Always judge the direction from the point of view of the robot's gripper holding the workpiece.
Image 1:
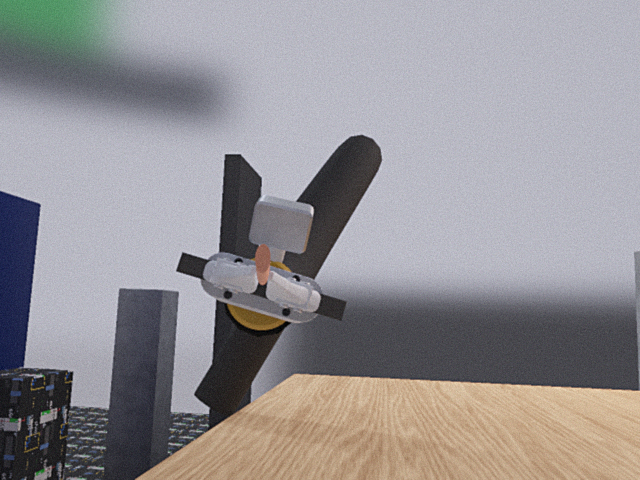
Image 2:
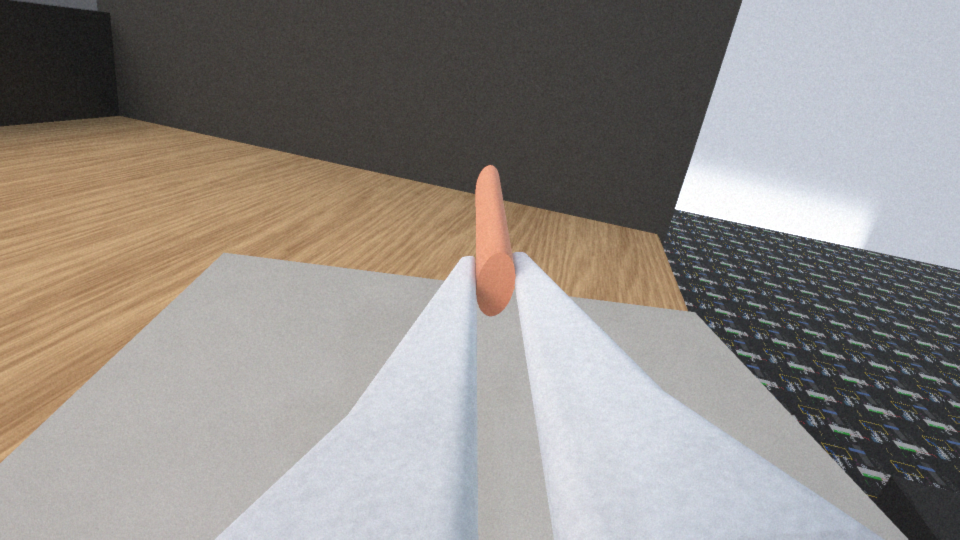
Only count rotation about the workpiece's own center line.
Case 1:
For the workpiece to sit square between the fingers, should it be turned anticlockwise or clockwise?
Anticlockwise

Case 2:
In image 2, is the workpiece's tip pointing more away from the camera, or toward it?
Away
